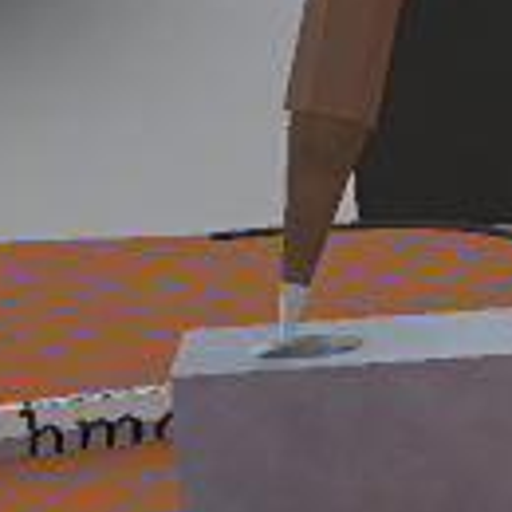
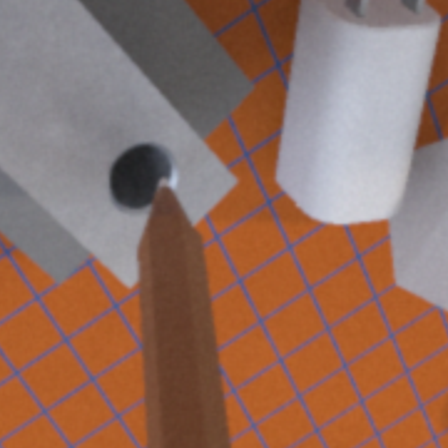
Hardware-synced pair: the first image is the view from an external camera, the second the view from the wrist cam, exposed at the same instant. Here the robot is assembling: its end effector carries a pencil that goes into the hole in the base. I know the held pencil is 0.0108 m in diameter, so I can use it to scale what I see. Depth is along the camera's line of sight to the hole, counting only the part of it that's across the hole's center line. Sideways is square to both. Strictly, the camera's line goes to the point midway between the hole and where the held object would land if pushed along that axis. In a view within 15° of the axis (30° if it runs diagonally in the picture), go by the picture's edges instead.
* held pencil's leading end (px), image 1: [283, 341]
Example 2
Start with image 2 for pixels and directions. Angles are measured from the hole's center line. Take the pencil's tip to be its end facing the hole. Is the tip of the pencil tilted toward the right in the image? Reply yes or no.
yes
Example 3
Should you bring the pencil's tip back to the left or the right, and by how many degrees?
The left, 12°
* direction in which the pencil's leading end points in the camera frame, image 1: [-0.20, 0.96, -0.20]
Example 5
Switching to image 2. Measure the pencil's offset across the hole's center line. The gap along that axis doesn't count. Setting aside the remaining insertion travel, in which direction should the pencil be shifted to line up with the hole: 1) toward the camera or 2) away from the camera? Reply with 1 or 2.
1
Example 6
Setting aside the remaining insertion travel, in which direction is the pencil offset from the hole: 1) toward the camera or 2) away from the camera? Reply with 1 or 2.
2
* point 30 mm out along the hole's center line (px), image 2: [206, 260]
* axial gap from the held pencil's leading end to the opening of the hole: 1.3 mm
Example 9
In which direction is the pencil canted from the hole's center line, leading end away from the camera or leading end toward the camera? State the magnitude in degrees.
away, 15 degrees
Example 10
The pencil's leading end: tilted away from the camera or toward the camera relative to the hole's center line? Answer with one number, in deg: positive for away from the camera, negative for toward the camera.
+15
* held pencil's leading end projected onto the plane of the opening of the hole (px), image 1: [284, 352]
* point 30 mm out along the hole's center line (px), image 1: [288, 82]
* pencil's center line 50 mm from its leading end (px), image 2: [176, 313]
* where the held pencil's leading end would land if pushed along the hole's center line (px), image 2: [161, 177]
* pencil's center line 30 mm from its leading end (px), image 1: [336, 79]
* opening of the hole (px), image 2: [142, 179]
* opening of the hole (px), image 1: [306, 346]
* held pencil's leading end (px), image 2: [163, 180]
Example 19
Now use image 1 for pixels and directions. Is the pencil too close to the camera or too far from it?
Too close
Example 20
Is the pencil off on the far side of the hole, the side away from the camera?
No
